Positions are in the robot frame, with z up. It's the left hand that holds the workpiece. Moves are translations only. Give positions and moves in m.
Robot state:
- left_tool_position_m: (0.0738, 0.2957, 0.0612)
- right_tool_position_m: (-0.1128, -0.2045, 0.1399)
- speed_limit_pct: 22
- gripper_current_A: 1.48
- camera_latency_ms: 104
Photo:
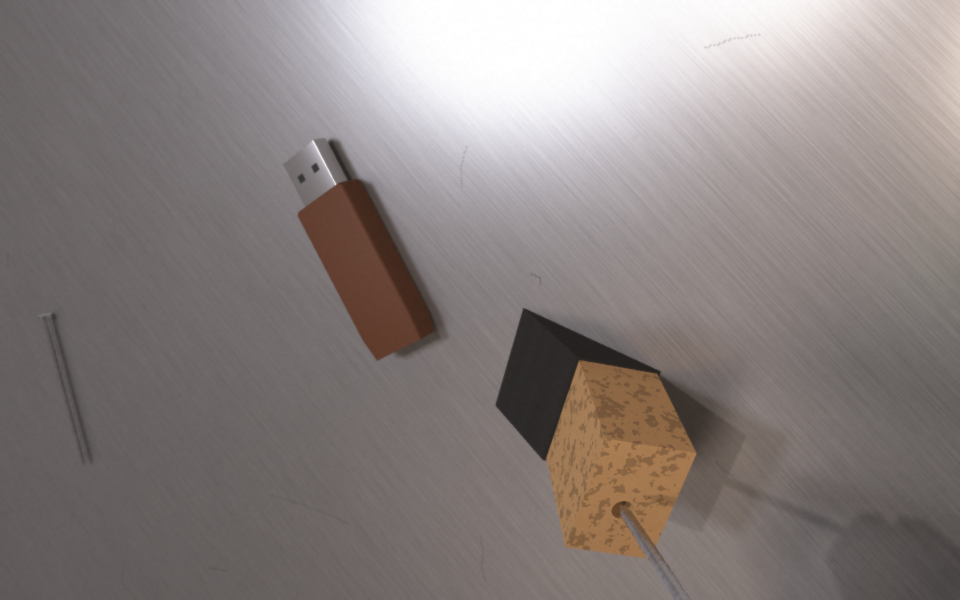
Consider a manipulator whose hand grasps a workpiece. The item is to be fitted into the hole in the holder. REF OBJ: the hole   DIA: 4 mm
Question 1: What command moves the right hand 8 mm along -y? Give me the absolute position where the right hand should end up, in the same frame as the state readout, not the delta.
(-0.1128, -0.2125, 0.1399)
